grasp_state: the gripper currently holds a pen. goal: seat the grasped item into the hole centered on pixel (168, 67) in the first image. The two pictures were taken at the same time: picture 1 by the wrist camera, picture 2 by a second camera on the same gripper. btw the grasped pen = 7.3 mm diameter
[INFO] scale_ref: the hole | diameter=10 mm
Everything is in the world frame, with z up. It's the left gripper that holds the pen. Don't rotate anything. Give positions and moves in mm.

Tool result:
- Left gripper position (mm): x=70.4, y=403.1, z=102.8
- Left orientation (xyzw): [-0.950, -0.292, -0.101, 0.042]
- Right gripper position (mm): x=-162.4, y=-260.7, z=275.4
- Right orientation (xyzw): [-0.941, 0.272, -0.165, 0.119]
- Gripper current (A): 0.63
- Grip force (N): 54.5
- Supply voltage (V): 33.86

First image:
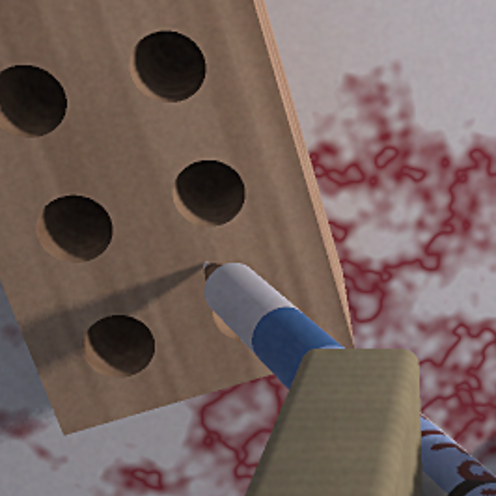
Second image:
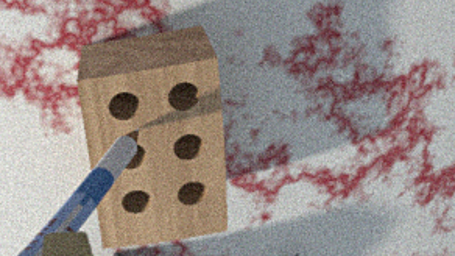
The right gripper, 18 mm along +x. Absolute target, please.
x=-144.4, y=-260.7, z=275.4
